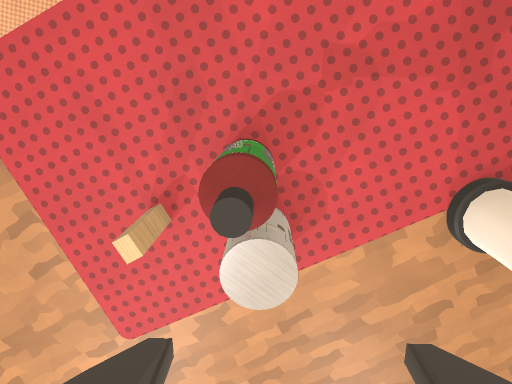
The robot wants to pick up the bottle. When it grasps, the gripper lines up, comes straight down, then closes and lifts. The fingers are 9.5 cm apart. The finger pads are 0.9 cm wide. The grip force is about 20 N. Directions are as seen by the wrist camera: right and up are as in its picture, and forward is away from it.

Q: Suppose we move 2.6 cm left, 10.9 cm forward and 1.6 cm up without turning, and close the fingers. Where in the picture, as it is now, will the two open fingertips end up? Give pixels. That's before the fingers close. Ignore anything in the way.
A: (175, 256) and (303, 258)

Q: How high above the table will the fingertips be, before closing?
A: 16.5 cm

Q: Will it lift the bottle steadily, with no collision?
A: No.

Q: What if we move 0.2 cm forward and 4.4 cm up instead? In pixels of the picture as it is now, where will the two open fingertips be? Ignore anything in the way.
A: (174, 240) and (402, 243)

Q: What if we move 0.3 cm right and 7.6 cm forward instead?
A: (207, 291) and (355, 294)

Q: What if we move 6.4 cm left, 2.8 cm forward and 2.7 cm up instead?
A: (59, 265) and (249, 268)

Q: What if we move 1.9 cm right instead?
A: (219, 345) and (451, 351)

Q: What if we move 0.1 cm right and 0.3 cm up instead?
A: (175, 339) and (406, 344)

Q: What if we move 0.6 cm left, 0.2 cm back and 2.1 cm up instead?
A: (158, 298) and (393, 303)

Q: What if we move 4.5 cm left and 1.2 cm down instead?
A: (64, 376) and (293, 382)
